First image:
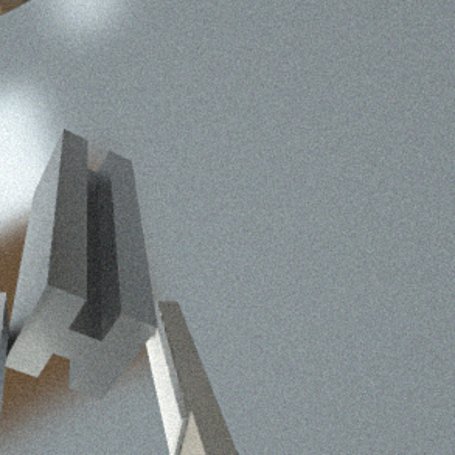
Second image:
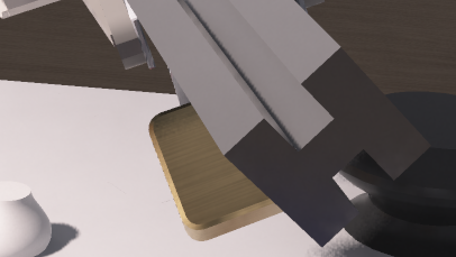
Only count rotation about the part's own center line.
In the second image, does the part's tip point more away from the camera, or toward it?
Toward
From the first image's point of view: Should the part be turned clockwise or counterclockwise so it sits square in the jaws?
Counterclockwise
